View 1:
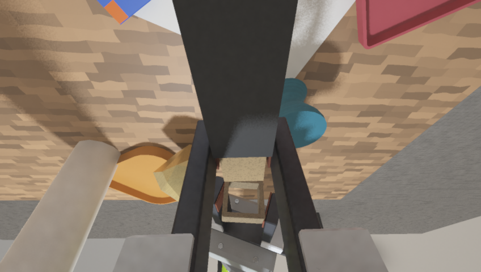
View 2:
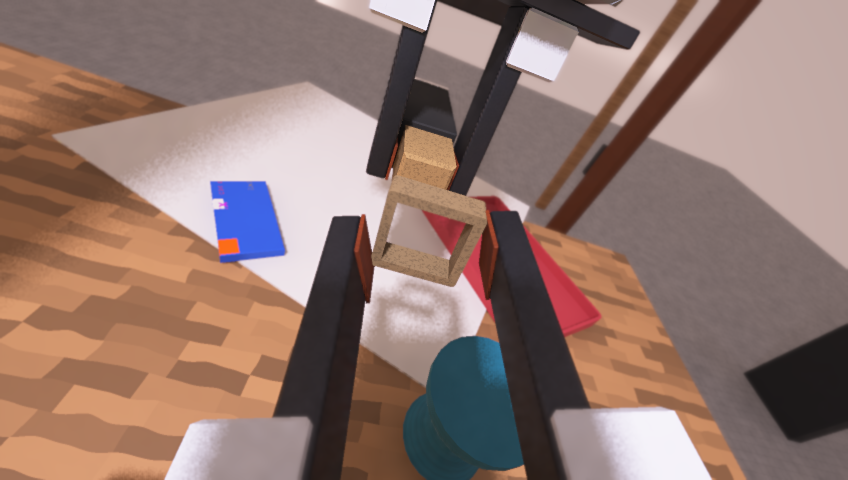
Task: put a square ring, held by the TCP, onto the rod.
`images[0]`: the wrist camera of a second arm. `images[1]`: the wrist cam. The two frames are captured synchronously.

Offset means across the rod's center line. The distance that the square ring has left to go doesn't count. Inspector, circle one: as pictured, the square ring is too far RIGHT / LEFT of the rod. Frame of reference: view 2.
Right

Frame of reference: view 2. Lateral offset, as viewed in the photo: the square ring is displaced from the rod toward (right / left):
Right

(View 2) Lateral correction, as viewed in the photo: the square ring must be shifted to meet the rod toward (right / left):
Left

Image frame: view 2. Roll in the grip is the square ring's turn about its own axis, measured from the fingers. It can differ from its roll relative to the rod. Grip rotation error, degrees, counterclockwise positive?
-18°

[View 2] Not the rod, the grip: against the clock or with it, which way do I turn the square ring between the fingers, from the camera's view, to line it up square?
against

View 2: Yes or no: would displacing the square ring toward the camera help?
No

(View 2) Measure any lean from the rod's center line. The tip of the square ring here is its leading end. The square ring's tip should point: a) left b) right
a

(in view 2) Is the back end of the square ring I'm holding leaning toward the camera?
Yes.

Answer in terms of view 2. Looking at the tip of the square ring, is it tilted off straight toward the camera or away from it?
Away

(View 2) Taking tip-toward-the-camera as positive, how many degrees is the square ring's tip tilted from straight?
-4 degrees

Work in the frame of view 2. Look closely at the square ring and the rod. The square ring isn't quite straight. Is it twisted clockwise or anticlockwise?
anticlockwise

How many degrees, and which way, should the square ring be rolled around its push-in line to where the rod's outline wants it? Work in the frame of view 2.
2° clockwise.

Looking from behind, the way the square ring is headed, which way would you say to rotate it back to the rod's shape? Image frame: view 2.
Clockwise.
